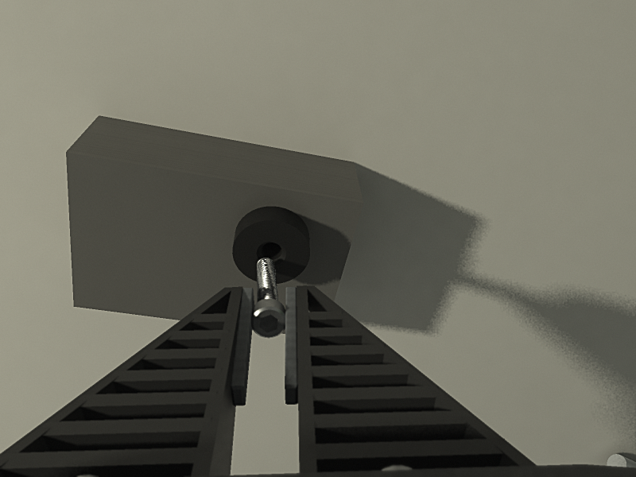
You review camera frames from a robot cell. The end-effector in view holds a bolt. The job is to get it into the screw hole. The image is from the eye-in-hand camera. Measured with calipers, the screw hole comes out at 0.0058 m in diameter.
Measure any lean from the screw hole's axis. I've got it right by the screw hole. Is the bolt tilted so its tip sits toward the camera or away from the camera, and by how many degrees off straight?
Tip away from the camera, 13°
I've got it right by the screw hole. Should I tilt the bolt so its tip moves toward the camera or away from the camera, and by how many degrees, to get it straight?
Tip toward the camera, 13°
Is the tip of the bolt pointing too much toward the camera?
No
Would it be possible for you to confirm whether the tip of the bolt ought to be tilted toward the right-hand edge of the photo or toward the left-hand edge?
It ought to be tilted toward the right-hand edge.
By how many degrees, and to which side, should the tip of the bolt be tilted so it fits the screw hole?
3° to the right
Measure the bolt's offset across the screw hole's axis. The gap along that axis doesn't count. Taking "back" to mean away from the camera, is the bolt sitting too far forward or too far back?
too far back
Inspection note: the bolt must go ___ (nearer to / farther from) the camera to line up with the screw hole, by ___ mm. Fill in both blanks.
Nearer to, 2.8 mm
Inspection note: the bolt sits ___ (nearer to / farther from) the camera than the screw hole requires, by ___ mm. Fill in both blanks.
Farther from, 2.8 mm
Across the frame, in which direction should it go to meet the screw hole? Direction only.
right
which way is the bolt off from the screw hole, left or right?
left
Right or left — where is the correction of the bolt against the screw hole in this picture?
Right
